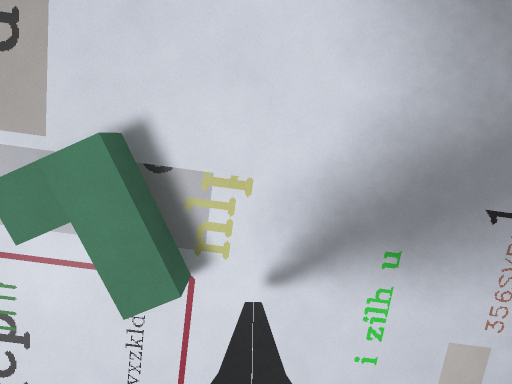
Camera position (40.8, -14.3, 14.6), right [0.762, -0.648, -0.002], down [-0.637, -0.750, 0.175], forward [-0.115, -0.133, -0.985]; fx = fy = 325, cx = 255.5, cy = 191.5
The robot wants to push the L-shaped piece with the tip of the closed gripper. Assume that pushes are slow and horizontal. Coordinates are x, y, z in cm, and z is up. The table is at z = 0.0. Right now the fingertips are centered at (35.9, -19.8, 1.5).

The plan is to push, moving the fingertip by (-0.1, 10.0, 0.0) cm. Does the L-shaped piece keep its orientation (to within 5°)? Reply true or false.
false

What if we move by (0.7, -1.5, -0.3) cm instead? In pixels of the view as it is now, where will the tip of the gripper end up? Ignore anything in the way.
(287, 316)

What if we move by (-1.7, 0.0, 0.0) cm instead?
(224, 329)
